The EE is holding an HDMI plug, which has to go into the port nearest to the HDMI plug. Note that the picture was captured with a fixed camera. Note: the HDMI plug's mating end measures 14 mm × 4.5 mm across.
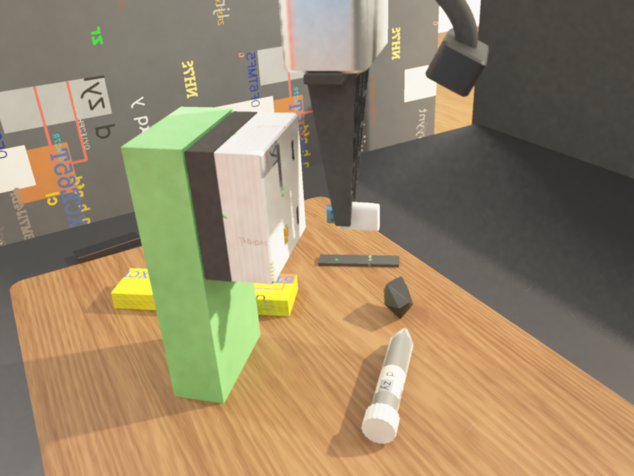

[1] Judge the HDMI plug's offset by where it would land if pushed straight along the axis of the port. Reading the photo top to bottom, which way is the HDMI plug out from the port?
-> Toward the top
